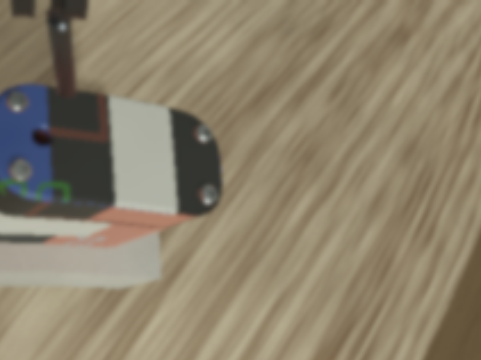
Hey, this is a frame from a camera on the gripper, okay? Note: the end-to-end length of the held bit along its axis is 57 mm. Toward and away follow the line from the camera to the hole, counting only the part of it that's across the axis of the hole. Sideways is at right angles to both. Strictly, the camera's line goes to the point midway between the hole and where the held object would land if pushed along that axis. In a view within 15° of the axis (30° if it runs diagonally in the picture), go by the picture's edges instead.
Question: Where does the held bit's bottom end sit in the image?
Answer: (67, 90)
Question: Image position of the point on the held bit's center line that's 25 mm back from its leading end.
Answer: (58, 20)
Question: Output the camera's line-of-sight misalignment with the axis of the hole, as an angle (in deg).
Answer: 31 degrees
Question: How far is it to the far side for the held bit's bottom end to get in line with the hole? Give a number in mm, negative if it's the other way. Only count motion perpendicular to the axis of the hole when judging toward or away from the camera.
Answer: -3.6
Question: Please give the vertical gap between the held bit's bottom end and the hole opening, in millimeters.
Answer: 12.1 mm
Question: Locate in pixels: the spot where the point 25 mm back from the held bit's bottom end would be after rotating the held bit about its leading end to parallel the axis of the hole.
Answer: (136, 28)
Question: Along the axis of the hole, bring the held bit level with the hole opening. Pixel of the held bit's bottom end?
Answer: (41, 114)
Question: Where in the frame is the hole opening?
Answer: (42, 135)
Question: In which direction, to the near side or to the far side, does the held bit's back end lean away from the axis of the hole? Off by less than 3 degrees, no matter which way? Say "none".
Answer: Near side
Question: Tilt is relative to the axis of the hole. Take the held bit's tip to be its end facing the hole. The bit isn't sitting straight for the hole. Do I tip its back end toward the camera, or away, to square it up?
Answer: Away
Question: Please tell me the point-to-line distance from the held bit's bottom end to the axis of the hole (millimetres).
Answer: 4.8 mm
